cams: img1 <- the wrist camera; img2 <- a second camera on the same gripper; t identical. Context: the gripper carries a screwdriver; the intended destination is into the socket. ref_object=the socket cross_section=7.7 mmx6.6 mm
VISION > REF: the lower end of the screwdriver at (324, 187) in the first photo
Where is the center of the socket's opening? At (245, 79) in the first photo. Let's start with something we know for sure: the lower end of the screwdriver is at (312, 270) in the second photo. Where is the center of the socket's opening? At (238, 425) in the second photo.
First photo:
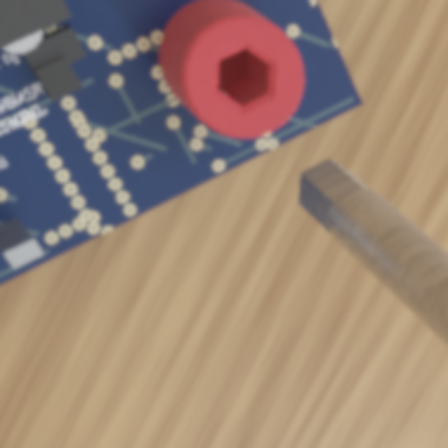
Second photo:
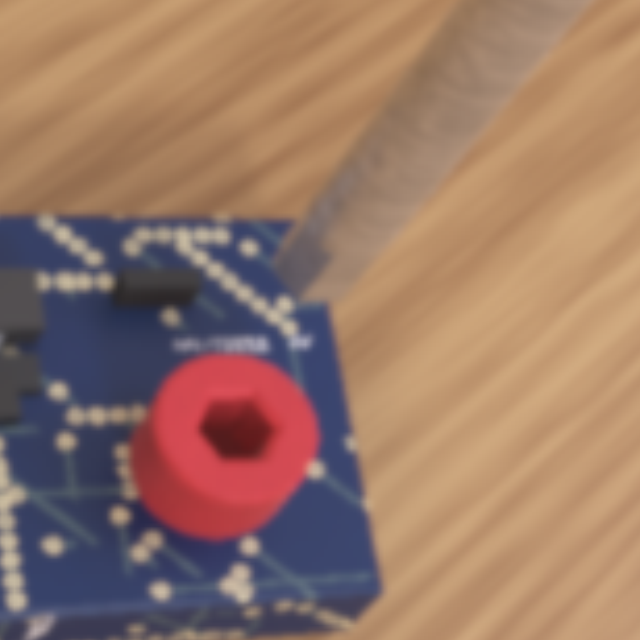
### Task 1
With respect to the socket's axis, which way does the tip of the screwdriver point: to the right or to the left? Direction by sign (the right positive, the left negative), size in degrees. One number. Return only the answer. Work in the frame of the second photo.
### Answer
-1
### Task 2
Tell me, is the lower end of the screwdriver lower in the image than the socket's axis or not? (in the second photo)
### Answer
Yes
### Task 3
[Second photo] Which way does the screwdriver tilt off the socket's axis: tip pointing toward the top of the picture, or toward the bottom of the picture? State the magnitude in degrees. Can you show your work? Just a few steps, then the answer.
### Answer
Tip at (312, 270)
30 mm back along its center line: (437, 109)
If it were straight, that would be at (434, 95)
The difference has a component of 12.6 px toward the bottom of the picture
At about 10.87 px/mm, that's 12.6 / 10.87 = 1.2 mm
Its rear end leans asin(1.2 / 30) = 2° that way, so its tip points toward the top of the picture
Answer: Up, 2°
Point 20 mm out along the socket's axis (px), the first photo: (302, 125)
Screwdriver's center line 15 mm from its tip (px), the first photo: (378, 235)
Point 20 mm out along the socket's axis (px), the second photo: (301, 338)
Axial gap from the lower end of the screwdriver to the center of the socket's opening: 35.6 mm
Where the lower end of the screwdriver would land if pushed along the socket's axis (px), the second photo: (196, 435)
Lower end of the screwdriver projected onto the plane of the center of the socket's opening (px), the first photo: (219, 98)
